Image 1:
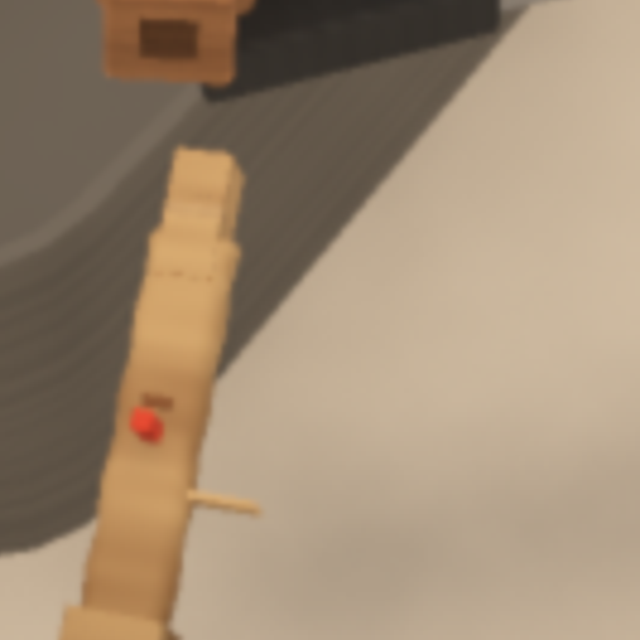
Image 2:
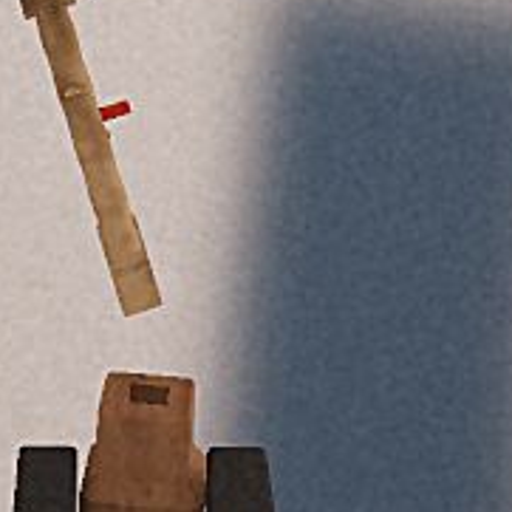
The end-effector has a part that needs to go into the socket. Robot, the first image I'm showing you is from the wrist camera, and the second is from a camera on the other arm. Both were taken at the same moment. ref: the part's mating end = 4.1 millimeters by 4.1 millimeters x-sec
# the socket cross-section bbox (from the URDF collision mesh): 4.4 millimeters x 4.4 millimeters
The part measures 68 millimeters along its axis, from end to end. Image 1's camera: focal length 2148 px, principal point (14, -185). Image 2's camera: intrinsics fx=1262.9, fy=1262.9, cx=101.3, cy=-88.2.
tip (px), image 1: (210, 161)
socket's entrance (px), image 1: (168, 40)
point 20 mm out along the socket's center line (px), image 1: (155, 258)
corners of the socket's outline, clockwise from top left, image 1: (139, 18), (198, 22), (197, 62), (139, 59)
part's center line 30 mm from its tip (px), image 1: (128, 598)
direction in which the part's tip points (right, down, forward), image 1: [0.22, -0.87, 0.45]
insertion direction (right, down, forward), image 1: [0.10, -0.66, 0.75]
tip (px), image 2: (142, 307)
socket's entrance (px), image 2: (148, 393)
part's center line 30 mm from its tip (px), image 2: (54, 25)
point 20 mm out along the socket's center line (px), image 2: (155, 208)
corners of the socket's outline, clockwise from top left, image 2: (129, 382), (170, 385), (167, 405), (125, 401)
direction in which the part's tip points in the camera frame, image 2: [0.30, 0.95, -0.09]
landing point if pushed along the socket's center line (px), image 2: (138, 408)
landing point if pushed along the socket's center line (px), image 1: (215, 50)
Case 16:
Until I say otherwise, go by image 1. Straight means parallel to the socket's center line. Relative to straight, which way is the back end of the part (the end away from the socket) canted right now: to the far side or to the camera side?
Far side
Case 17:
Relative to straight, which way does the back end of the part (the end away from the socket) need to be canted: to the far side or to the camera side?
Camera side
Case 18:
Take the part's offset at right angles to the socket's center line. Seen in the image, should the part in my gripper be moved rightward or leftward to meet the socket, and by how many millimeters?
Leftward, 3.5 mm
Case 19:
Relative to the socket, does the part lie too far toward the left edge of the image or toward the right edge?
It lies too far toward the right edge.
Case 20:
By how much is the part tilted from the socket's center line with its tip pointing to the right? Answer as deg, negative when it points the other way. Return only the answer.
8
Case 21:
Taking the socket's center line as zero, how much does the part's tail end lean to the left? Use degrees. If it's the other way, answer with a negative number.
8
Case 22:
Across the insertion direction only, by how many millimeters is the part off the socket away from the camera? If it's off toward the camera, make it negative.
+0.7 mm
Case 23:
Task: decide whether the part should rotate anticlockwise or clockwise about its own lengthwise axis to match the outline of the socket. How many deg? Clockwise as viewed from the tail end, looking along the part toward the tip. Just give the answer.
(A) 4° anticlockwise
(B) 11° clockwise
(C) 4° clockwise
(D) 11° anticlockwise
B
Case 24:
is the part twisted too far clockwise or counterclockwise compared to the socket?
counterclockwise
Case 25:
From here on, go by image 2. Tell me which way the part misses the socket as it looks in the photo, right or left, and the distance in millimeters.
Left, 1.0 millimeters
